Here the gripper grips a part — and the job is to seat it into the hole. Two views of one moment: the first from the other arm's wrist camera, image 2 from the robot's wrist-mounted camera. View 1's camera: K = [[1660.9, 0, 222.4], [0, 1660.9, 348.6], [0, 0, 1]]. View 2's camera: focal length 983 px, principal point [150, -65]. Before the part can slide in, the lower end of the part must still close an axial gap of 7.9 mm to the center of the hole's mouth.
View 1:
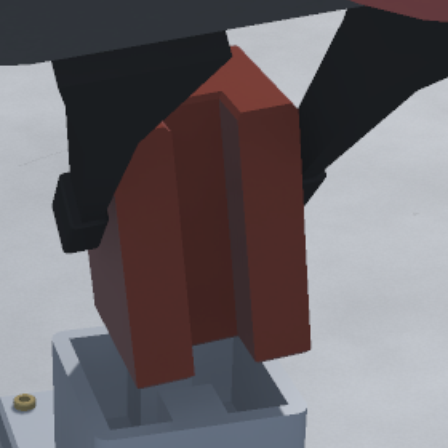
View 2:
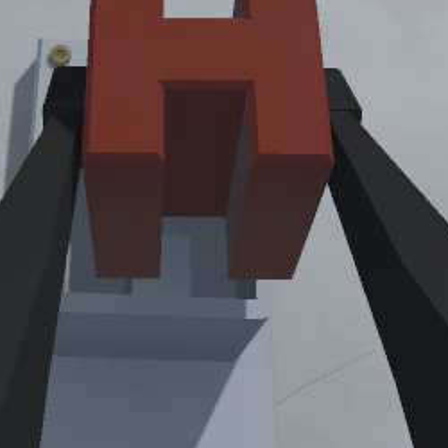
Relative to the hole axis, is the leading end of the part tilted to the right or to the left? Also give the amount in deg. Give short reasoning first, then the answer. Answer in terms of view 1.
Leading end at [199, 331]
30 mm back along its center line: [186, 183]
If it were straight, that would be at [203, 182]
The difference has a component of 17.1 px to the left
At about 5.69 px/mm, that's 17.1 / 5.69 = 3.0 mm
Its top leans asin(3.0 / 30) = 6° that way, so its leading end points to the right
So: 6° right

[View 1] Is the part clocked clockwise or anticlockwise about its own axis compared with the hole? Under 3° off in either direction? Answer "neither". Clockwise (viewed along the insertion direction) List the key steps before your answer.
Across its leading end, its midline runs from [120, 348] to [277, 314]
Matched to the hole, that would run from [120, 348] to [277, 314]
So it's rolled about 0°
So: neither

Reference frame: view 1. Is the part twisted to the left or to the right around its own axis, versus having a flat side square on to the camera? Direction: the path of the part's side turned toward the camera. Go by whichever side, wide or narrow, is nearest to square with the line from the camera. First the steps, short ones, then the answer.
Across its leading end, its midline runs from [120, 348] to [277, 314]
Square to the camera, that would run from [117, 338] to [281, 323]
So it's rolled about 14° to the right
So: right

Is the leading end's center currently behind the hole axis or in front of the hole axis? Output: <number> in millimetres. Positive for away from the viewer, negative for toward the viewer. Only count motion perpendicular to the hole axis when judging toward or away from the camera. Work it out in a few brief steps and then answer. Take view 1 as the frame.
View 1: leading end at [199, 331], hole at [175, 370]
View 2: leading end at [192, 188], hole at [161, 202]
Let g be the gap along the axis, d the offset away from view 1's camera, and s the offset to the right in view 1
s ≈ 4.4 mm
In view 1 it looks 7.4 mm out along the axis: 0.86 g + 0.52 d = 7.4
In view 2 it looks 3.9 mm out along the axis: 0.36 g + 0.93 d - 0.01 s = 3.9
Solving: g = 7.9 mm, d = 1.2 mm
So: +1.2

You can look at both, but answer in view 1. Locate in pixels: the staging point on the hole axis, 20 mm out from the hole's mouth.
[177, 275]

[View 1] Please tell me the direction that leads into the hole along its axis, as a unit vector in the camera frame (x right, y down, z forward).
[-0.03, 0.86, 0.50]

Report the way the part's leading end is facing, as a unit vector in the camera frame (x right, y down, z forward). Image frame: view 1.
[0.07, 0.86, 0.51]

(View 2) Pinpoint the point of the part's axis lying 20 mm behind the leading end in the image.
[196, 138]

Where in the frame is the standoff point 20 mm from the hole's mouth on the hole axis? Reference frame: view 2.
[175, 158]

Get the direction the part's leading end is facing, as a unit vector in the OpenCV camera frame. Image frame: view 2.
[0.00, 0.60, 0.80]

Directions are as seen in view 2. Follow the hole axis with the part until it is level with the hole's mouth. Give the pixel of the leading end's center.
[186, 204]

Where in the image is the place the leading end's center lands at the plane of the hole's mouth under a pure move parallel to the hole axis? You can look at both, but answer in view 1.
[199, 368]
